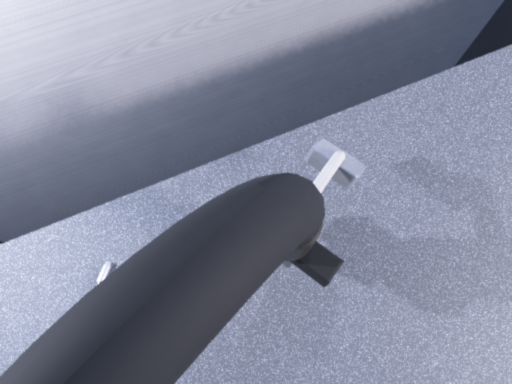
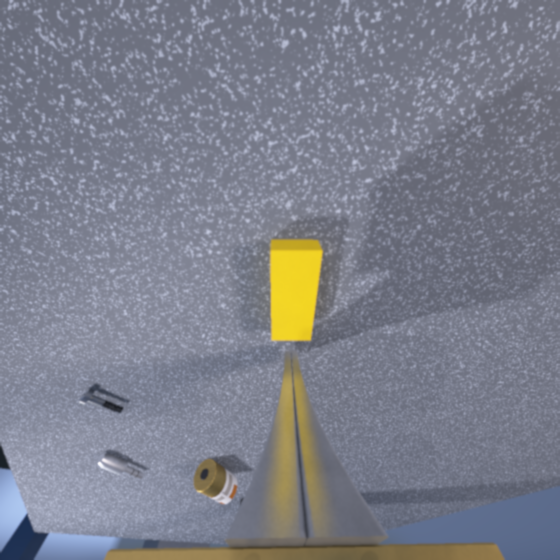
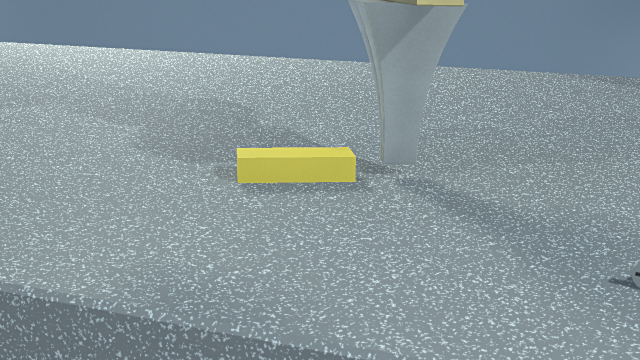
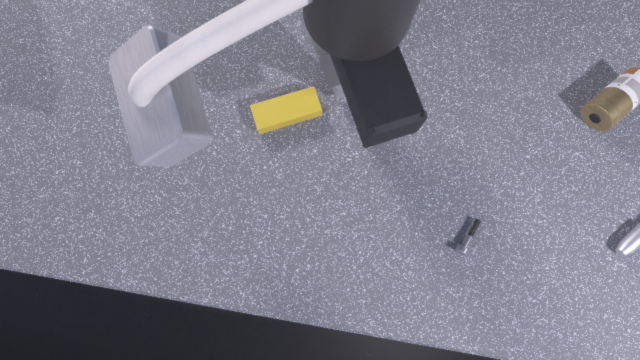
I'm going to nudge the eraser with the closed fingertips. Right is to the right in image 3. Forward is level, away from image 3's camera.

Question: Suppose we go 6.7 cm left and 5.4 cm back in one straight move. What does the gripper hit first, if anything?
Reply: The eraser
